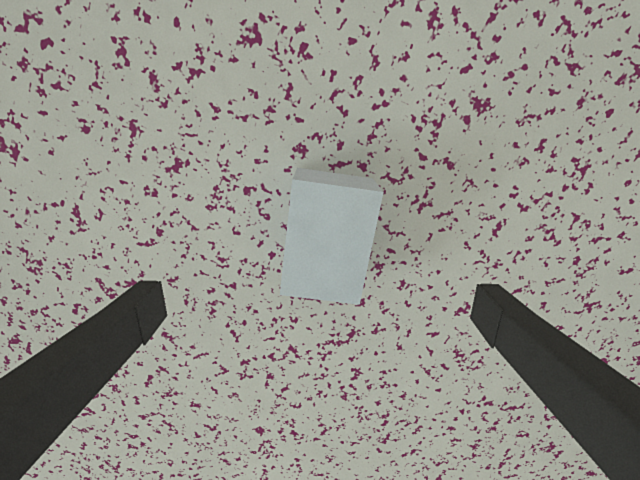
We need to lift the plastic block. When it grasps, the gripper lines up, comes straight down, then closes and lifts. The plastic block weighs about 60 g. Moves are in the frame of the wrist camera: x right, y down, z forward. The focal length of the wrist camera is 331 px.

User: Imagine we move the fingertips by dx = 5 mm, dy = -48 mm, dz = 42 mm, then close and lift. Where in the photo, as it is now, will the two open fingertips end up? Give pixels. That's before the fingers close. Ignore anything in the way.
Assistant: [219, 177] and [441, 179]

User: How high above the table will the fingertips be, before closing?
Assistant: 19 mm

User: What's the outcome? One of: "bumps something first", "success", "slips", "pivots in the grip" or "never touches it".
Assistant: success

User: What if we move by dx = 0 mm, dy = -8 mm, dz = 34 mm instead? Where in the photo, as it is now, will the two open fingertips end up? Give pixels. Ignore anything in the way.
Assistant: [201, 266] and [436, 268]

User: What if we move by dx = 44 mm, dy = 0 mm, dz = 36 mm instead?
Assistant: [304, 283] and [535, 285]

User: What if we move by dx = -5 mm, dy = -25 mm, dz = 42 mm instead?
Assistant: [198, 227] and [420, 229]

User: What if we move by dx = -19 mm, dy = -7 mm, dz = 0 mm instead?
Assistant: [106, 278] and [414, 280]

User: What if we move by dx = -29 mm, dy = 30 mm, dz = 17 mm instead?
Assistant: [108, 369] and [375, 371]

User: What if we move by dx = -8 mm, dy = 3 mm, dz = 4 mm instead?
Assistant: [147, 306] and [444, 309]

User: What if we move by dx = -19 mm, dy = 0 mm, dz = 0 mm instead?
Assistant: [106, 298] and [415, 301]

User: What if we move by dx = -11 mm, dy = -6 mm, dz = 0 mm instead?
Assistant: [129, 279] and [438, 282]
